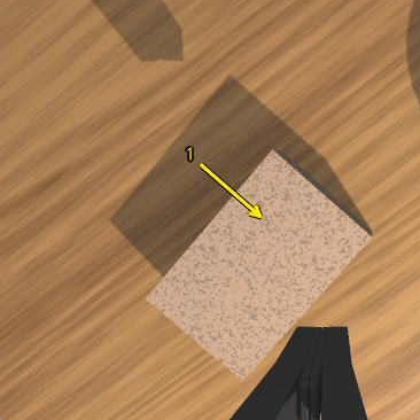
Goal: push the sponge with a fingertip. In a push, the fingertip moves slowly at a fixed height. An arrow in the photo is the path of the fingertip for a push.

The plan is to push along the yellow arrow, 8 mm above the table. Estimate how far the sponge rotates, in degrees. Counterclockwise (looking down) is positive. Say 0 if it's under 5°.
-18
